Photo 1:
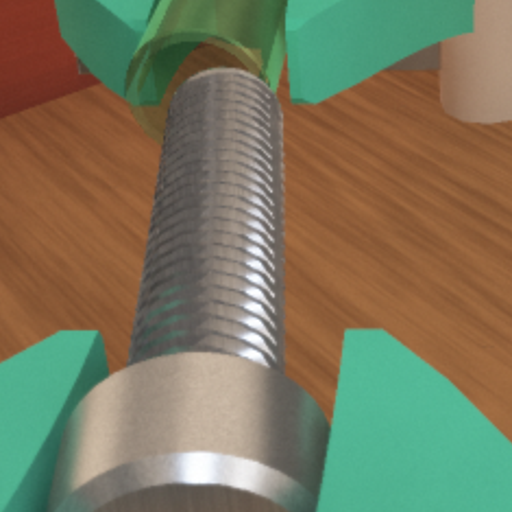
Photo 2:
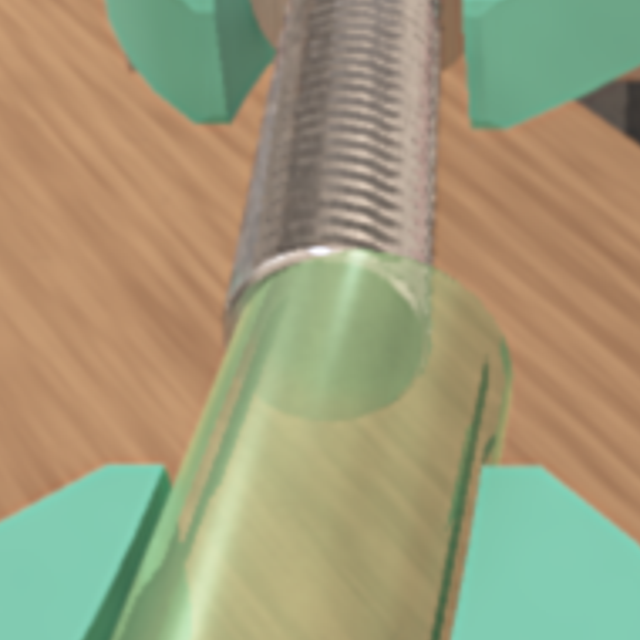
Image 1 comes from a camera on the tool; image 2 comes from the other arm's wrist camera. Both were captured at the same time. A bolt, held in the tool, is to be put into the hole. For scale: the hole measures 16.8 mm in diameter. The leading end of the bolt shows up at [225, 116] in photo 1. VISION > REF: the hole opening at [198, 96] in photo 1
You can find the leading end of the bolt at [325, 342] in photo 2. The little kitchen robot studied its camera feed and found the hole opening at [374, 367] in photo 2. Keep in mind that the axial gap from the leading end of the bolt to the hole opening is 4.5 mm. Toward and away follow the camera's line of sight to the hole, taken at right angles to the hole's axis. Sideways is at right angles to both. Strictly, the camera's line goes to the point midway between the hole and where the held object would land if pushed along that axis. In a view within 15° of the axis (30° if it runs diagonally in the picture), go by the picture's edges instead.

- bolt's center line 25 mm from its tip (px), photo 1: [218, 213]
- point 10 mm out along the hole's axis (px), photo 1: [185, 130]
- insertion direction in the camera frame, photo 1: [-0.02, -0.53, 0.85]
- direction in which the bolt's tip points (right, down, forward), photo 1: [-0.13, -0.53, 0.84]
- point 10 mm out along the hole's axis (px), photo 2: [394, 294]
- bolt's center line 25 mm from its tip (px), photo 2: [345, 182]
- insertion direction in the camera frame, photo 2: [-0.02, 0.52, -0.86]
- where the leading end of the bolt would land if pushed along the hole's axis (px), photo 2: [314, 376]
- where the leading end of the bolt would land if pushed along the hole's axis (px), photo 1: [230, 101]
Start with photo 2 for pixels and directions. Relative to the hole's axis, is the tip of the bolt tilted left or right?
right
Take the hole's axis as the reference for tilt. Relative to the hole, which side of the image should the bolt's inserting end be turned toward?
Left
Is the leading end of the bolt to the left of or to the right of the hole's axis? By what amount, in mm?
3.9 mm left
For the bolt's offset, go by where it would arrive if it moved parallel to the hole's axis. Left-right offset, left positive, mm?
3.9 mm
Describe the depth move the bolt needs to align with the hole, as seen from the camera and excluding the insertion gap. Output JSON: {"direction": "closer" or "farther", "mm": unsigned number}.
{"direction": "closer", "mm": 2.2}
